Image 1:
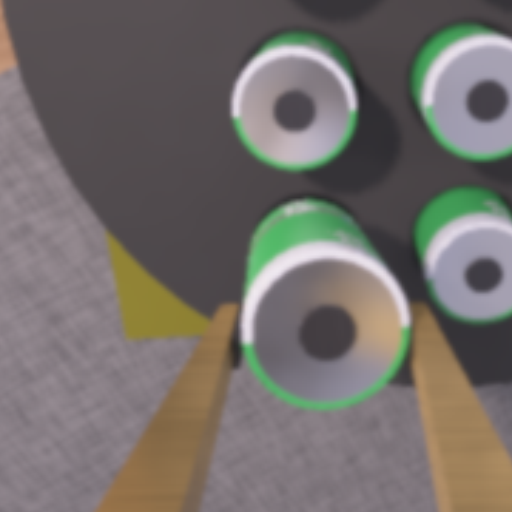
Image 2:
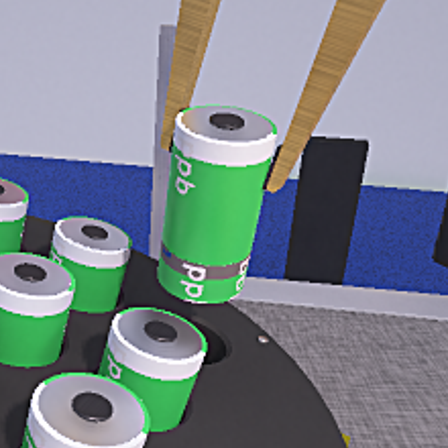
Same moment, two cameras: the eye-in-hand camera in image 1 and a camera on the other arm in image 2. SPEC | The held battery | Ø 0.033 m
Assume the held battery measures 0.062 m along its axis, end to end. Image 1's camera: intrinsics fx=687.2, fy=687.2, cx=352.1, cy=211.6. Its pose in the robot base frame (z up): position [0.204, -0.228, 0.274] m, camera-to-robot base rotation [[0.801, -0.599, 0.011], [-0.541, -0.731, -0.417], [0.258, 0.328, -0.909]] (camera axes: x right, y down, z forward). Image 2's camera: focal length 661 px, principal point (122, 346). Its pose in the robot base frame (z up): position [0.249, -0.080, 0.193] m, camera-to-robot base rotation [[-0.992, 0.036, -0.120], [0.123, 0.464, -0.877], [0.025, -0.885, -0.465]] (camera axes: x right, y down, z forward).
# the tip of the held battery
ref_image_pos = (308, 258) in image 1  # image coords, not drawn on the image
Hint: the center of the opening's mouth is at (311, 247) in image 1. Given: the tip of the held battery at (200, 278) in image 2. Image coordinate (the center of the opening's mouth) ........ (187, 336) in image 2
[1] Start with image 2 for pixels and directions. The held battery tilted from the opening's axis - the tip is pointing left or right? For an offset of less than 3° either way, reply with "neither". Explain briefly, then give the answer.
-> Tip at (200, 278)
50 mm back along its center line: (221, 155)
If it were straight, that would be at (244, 152)
The difference has a component of 20.4 px left
At about 2.95 px/mm, that's 20.4 / 2.95 = 6.9 mm
Its tail end leans asin(6.9 / 50) = 8° that way, so its tip points right
Final answer: right
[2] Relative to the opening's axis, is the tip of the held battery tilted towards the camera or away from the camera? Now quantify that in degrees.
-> away, 9°
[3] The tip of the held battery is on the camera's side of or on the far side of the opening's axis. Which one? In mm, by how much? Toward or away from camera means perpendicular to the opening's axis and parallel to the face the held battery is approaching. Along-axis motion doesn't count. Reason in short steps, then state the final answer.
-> Image 2: tip at (200, 278), opening at (187, 336)
Image 1: tip at (308, 258), opening at (311, 247)
Let g be the gap along the axis, d the offset away from image 2's camera, and s the offset to the right in image 2
s ≈ -2.8 mm
In image 2 it looks 22.3 mm out along the axis: 0.87 g + 0.5 d = 22.3
In image 1 it looks 3.0 mm out along the axis: 0.4 g + 0.87 d + 0.29 s = 3.0
Solving: g = 31.4 mm, d = -10.1 mm
Final answer: camera's side, 10.1 mm
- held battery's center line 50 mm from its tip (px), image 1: (322, 313)
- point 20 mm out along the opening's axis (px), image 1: (309, 274)
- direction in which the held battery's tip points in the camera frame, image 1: [-0.12, -0.17, 0.98]
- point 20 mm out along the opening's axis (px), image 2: (201, 295)
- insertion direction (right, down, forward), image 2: [-0.24, 0.81, 0.53]
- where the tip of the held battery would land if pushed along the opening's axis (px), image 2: (177, 345)
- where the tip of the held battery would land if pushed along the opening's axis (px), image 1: (312, 218)
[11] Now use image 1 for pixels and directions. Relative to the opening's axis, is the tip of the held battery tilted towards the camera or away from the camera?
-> away
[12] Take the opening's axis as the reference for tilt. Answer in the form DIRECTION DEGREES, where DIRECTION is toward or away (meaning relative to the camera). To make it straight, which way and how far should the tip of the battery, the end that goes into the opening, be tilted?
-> toward 11
